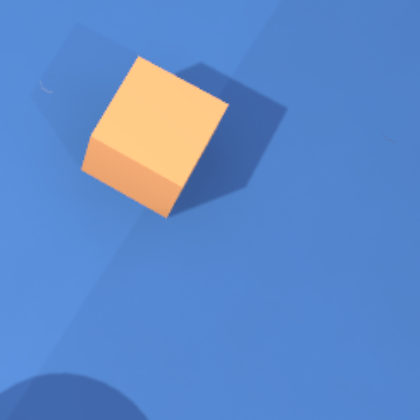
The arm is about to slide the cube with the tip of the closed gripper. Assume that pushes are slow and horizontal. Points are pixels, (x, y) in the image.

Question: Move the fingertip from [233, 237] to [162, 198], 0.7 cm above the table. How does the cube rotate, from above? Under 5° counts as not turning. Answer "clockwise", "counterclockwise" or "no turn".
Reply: clockwise

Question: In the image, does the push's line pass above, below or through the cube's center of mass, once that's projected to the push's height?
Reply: Below it

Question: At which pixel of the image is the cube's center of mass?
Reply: [152, 138]

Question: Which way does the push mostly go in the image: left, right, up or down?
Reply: left
